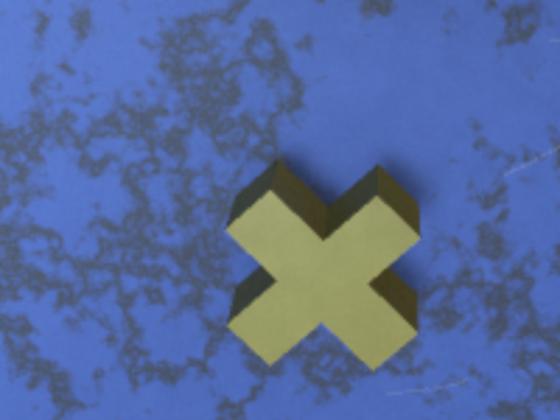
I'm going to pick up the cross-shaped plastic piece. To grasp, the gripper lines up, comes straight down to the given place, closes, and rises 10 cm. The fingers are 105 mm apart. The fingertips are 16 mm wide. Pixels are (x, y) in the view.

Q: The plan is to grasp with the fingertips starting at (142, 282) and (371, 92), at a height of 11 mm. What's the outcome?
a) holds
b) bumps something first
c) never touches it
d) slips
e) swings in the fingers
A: a
